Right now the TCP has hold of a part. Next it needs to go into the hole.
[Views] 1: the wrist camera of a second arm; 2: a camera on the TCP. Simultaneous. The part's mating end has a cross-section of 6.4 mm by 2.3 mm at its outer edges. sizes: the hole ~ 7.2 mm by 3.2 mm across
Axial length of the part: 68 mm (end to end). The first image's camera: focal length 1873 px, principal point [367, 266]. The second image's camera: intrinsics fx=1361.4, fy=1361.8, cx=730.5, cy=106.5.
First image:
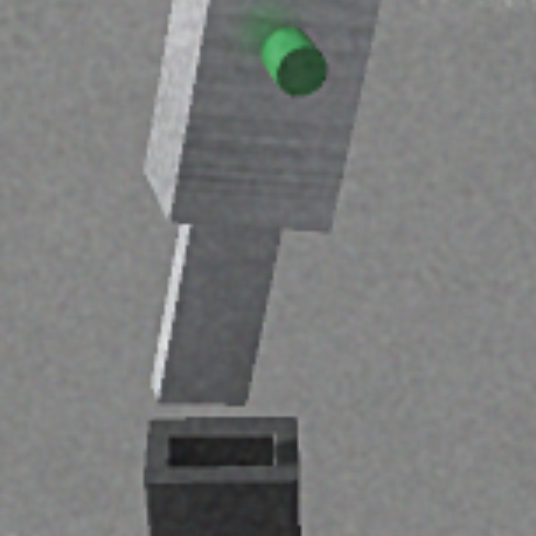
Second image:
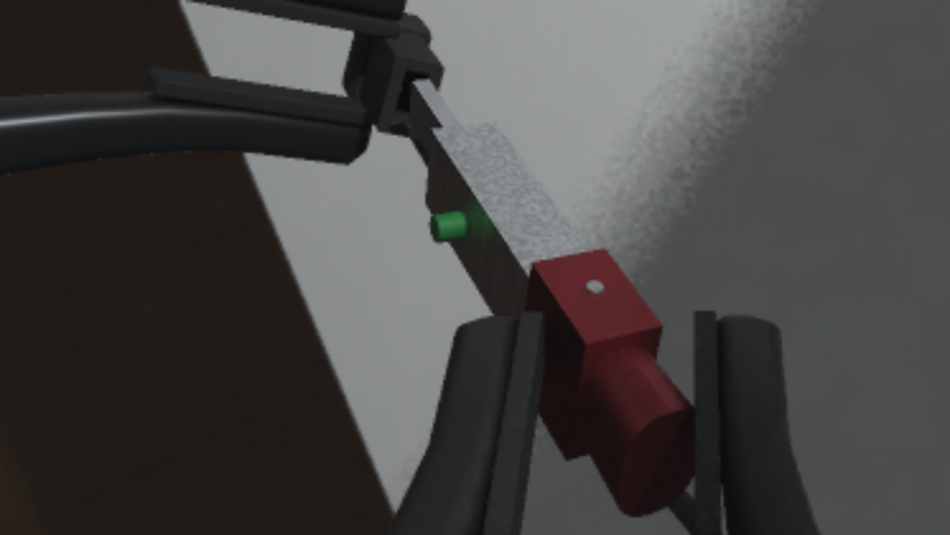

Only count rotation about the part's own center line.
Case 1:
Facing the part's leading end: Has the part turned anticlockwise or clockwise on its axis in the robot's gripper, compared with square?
Anticlockwise

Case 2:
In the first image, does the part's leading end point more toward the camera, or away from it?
Away

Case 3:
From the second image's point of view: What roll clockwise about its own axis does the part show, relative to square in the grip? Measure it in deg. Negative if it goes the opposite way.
11
